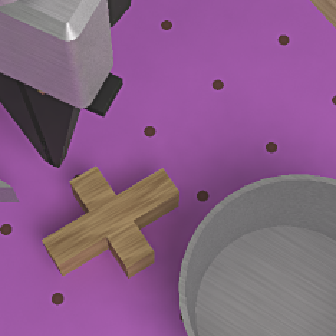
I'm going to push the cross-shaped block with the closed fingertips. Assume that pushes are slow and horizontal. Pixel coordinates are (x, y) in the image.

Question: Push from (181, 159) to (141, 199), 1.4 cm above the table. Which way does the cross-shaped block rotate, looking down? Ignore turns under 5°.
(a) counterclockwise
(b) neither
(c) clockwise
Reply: b
